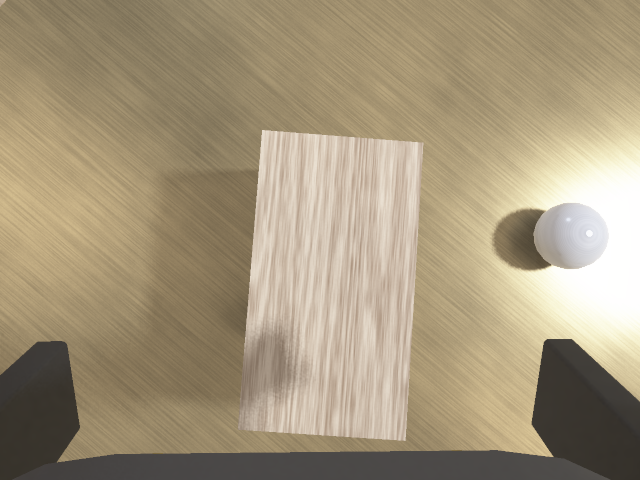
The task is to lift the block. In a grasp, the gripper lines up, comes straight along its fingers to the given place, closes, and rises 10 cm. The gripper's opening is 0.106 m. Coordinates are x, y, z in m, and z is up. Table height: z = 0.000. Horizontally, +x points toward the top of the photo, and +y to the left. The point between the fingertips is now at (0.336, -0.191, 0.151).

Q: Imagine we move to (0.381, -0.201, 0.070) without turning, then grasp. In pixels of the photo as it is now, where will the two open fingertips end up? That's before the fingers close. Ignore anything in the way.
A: (200, 222) and (463, 222)

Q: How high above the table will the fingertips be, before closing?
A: 0.070 m

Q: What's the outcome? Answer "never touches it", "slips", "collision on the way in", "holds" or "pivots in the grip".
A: holds

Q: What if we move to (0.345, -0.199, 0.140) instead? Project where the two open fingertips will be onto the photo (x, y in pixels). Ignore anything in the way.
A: (130, 336) and (543, 335)

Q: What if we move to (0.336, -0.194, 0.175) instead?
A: (31, 414) and (608, 409)

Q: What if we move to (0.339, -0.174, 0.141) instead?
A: (28, 360) and (452, 358)

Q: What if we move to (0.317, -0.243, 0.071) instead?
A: (307, 384) and (573, 382)

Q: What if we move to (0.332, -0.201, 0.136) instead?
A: (142, 385) and (546, 382)

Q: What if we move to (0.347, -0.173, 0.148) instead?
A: (7, 333) and (454, 331)
